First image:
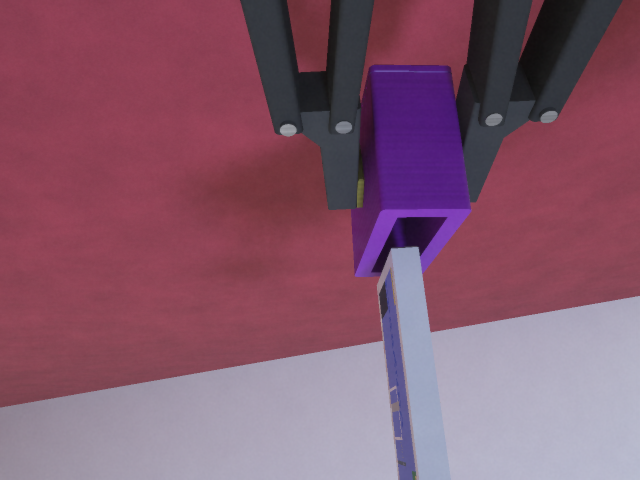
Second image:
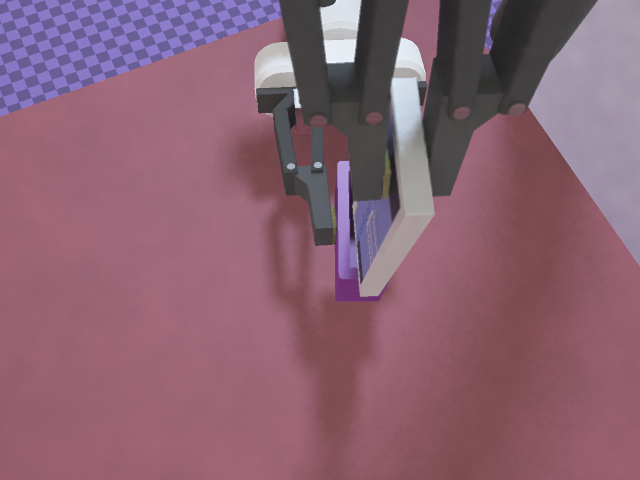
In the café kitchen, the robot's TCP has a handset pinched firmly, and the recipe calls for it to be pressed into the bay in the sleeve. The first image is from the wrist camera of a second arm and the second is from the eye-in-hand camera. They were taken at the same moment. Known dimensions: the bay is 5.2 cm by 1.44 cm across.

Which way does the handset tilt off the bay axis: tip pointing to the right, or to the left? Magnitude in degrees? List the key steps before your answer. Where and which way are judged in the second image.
Tip at x=364, y=249
50 mm back along its center line: x=380, y=213
If it were straight, that would be at x=375, y=211
The difference has a component of 5.6 px to the right
At about 2.49 px/mm, that's 5.6 / 2.49 = 2.2 mm
Its back end leans asin(2.2 / 50) = 3° that way, so its tip points to the left
So: 3° left

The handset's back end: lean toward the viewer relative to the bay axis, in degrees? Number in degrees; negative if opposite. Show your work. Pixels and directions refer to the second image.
Tip at x=364, y=249
50 mm back along its center line: x=380, y=213
If it were straight, that would be at x=375, y=211
The difference has a component of 1.3 px toward the viewer
At about 2.28 px/mm, that's 1.3 / 2.28 = 0.6 mm
Its back end leans asin(0.6 / 50) = 1° that way, so its tip points away from the viewer
So: 1

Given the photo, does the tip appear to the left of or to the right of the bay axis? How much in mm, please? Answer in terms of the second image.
4.4 mm right

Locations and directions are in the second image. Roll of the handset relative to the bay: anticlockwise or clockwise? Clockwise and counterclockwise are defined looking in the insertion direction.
anticlockwise

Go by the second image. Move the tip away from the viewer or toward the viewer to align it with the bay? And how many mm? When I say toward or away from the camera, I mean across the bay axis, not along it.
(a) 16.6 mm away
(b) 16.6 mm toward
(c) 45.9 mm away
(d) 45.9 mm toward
a

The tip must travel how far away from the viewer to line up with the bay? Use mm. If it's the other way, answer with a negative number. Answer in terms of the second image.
16.6
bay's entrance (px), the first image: x=404, y=248
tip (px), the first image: x=395, y=266
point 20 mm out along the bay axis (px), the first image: x=410, y=308
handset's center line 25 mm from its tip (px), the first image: x=403, y=337
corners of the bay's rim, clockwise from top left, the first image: x=397, y=217, x=447, y=216, x=409, y=271, x=370, y=272
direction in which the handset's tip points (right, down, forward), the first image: [-0.07, -0.94, 0.34]
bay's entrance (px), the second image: x=363, y=217
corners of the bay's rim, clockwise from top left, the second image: x=348, y=170, x=376, y=170, x=379, y=267, x=350, y=267
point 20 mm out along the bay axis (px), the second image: x=367, y=202
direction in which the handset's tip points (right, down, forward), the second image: [-0.05, 0.32, 0.95]
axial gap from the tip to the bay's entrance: 0.9 mm
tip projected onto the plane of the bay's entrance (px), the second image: x=364, y=250
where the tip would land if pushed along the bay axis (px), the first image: x=394, y=264

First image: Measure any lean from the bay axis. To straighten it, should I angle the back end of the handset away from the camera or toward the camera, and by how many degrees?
Toward the camera, 2 degrees
